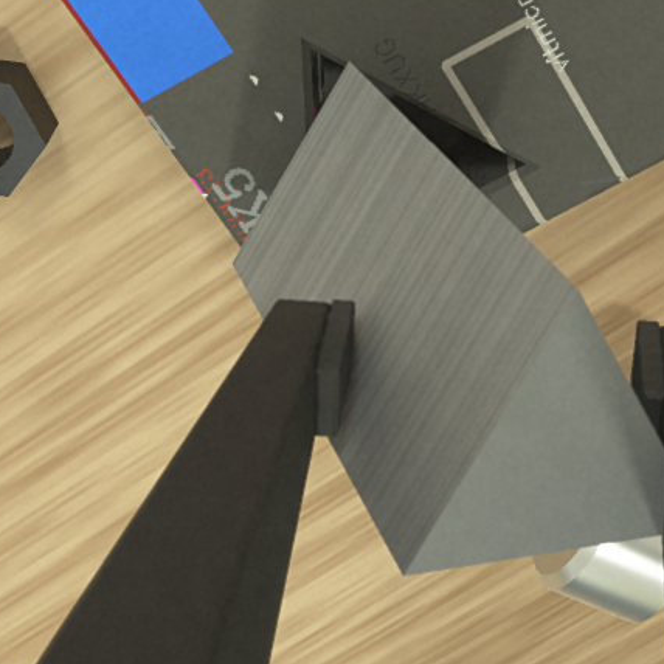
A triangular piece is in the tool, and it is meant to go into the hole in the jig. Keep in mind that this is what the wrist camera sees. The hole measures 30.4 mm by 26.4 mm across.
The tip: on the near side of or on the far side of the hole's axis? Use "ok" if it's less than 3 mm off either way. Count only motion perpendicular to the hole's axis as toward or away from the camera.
ok

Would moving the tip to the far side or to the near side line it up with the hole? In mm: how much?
near side, 1.4 mm

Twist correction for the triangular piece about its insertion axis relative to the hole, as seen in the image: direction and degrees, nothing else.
counterclockwise 33°

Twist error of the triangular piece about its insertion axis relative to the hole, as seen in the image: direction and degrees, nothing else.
clockwise 33°

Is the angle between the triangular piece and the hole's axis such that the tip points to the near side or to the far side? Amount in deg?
far side, 6 degrees

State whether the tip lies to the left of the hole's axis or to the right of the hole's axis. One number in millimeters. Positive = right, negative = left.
-4.4
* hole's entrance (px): (386, 167)
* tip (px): (347, 191)
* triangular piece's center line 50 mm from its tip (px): (479, 357)
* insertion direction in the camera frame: [-0.09, -0.45, 0.89]
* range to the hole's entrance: 21.0 cm
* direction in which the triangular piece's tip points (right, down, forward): [-0.39, -0.37, 0.84]
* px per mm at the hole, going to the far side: 7.3
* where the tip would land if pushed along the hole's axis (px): (349, 173)
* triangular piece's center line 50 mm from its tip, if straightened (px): (321, 404)
